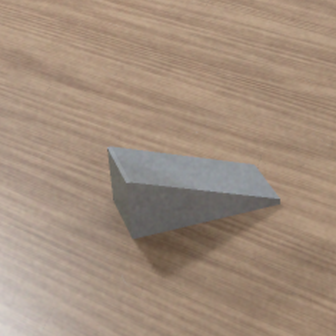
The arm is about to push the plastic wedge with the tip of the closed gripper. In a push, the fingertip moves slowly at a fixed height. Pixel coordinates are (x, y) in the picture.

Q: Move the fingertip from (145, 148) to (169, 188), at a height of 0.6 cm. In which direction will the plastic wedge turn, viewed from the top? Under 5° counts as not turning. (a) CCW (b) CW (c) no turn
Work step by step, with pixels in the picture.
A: In the picture, it goes mostly down.
The center of mass is at (174, 189). Projected to the push's height, it's at (175, 196).
The push's line passes through the center of mass.
Pushing down, through the center of mass, slides it with almost no turn.
Answer: c
